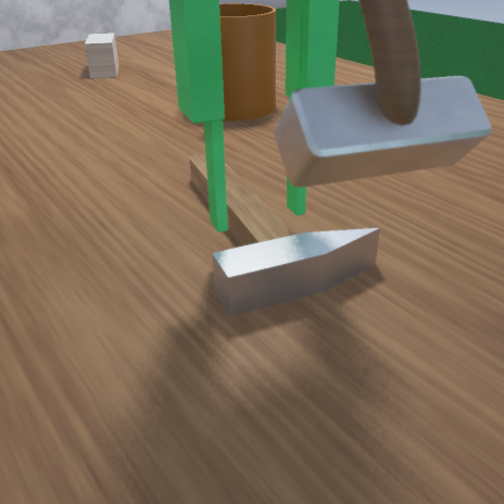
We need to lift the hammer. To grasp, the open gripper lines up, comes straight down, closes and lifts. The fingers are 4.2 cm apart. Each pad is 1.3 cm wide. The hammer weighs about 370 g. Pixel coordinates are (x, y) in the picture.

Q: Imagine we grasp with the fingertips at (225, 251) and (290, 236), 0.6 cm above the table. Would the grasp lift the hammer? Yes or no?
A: Yes
